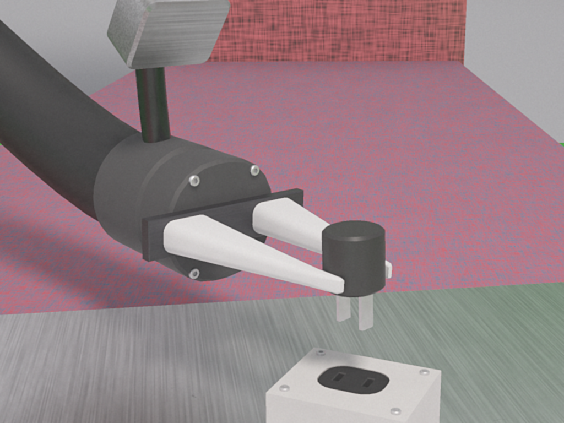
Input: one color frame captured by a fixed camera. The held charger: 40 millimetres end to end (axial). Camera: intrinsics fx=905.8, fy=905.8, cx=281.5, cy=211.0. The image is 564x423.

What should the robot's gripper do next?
Roll the held charger 24 degrees anticlockwise, as seen from its tail end. Move the held charger 0.9 mm toward the viewer. Then push it straight in.
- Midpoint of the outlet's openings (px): (353, 379)
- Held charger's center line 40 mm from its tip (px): (353, 228)
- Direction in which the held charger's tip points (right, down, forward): [0.04, 0.96, 0.27]
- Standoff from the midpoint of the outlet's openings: 23.7 mm
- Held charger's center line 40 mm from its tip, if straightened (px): (356, 228)
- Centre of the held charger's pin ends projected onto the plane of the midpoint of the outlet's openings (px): (354, 378)
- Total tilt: 2 degrees
